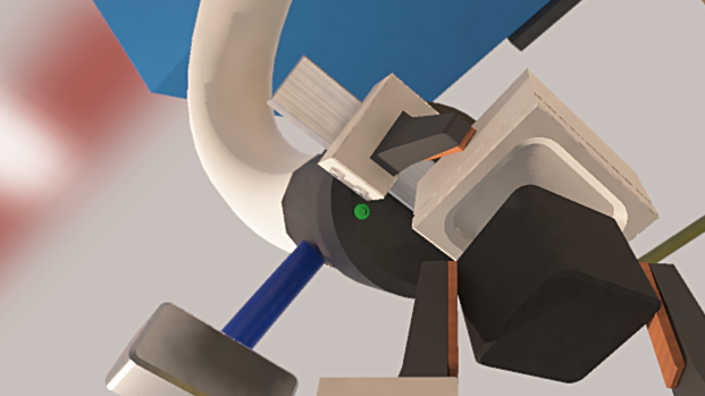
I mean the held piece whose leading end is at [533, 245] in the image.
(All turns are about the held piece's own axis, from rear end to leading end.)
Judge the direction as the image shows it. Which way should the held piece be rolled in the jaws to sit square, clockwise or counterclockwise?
Counterclockwise
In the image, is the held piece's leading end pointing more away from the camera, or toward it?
Away
